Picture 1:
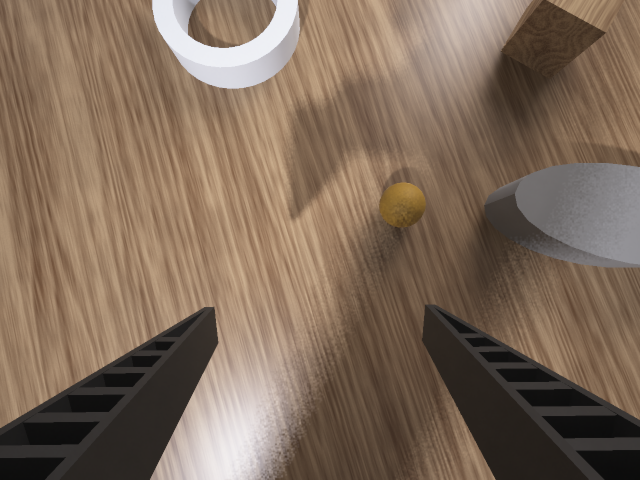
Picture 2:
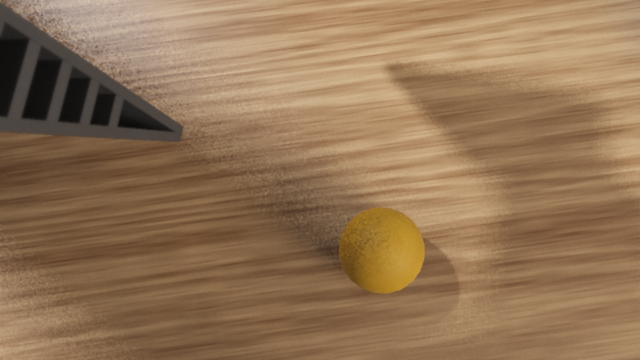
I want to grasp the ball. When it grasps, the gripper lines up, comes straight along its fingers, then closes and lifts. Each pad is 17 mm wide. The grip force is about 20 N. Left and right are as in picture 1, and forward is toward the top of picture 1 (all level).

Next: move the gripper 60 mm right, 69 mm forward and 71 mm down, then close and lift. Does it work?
Yes

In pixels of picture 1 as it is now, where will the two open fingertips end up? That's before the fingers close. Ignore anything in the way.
[343, 204] and [469, 202]

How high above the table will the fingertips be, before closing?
17 mm
